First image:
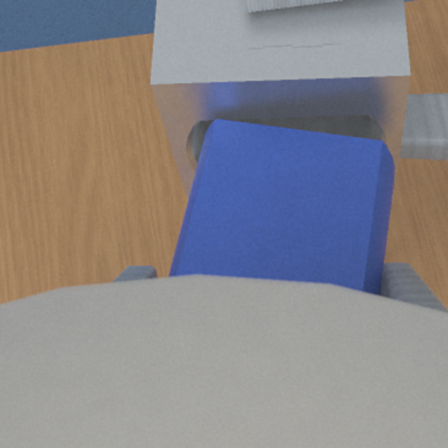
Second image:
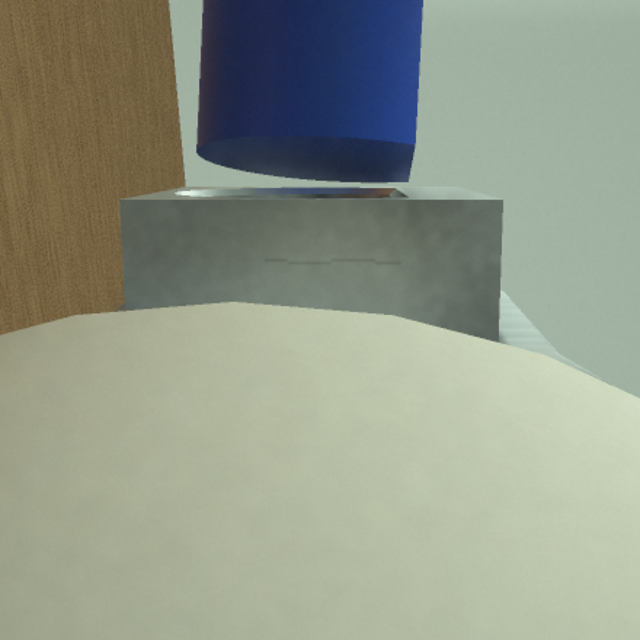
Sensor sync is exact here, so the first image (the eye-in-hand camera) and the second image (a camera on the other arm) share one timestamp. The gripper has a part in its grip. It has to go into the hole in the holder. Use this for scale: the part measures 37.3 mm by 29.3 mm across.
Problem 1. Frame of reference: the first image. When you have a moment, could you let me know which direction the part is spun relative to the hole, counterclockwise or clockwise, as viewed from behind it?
Clockwise
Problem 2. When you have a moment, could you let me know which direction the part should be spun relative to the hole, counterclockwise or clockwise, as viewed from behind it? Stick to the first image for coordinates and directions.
Counterclockwise
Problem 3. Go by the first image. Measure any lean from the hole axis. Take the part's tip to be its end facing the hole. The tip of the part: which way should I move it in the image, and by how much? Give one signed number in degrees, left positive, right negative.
10°
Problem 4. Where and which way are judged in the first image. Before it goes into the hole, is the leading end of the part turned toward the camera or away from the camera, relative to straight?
away
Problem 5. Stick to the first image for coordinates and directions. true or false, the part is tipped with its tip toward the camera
false
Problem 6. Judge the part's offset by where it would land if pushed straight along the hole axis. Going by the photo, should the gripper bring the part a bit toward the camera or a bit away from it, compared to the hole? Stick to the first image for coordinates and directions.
A bit away from the camera, 2.5 mm.
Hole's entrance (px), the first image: (287, 154)
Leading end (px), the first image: (298, 164)
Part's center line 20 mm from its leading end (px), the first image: (281, 253)
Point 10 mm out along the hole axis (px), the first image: (287, 197)
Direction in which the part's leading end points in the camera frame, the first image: [0.15, -0.88, 0.45]
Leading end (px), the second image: (334, 162)
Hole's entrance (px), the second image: (317, 192)
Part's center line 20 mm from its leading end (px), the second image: (341, 14)
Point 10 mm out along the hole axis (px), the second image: (316, 118)
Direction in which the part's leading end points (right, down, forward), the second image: [-0.05, 1.00, 0.04]
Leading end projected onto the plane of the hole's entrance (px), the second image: (334, 192)
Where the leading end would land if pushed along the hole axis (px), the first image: (298, 146)
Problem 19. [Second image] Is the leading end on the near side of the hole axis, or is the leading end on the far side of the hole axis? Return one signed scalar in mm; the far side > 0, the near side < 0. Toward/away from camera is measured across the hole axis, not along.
-2.4
